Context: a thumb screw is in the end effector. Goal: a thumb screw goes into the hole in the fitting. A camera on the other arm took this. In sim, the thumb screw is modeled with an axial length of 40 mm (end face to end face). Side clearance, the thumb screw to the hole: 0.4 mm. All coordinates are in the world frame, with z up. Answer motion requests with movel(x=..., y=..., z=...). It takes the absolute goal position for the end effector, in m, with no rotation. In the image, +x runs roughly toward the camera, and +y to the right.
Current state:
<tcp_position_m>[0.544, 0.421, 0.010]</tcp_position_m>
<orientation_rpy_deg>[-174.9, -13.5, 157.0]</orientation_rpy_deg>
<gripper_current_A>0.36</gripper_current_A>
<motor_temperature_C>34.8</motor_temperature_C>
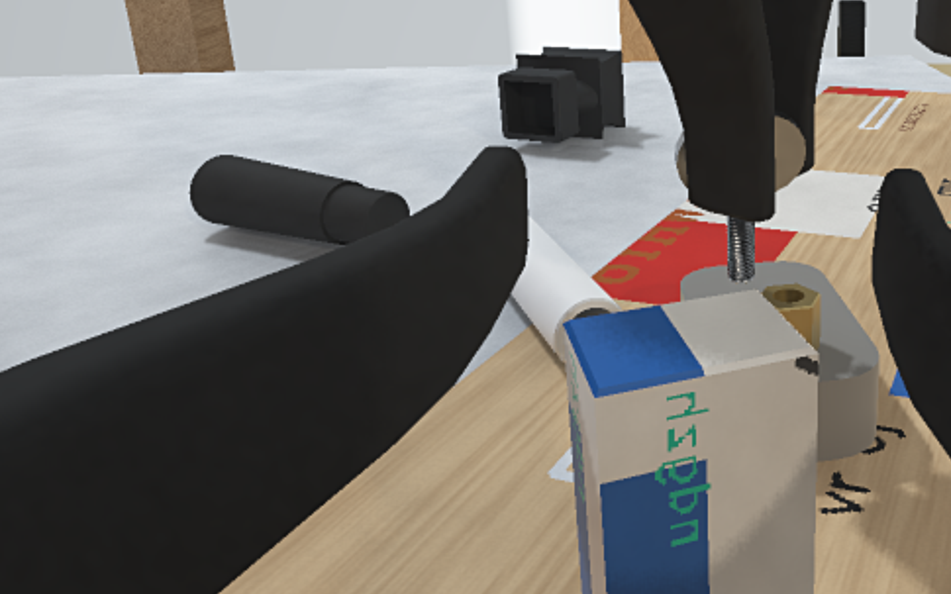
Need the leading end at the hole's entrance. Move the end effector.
movel(x=0.548, y=0.431, z=0.007)
